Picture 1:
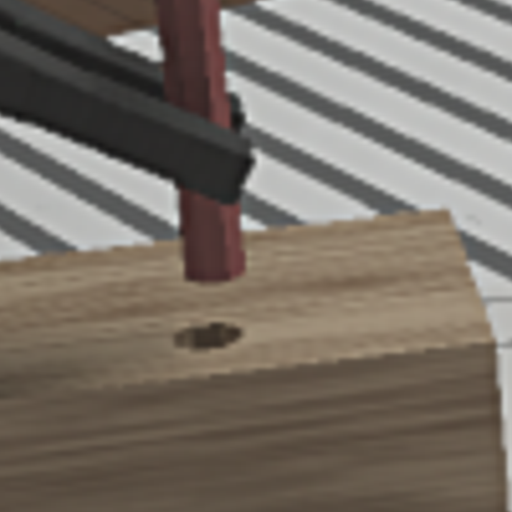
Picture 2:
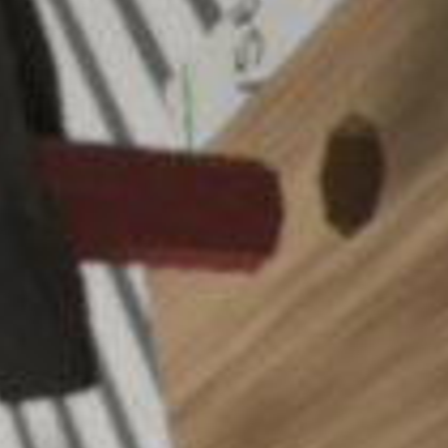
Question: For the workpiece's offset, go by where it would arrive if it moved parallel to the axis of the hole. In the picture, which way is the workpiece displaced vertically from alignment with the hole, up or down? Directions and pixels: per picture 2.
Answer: Down

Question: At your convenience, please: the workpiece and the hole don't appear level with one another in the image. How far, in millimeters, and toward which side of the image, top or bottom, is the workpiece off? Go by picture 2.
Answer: Toward the bottom, 3.6 mm

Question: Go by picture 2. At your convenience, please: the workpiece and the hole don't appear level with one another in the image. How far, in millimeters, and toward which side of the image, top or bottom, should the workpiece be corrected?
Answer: Toward the top, 3.6 mm
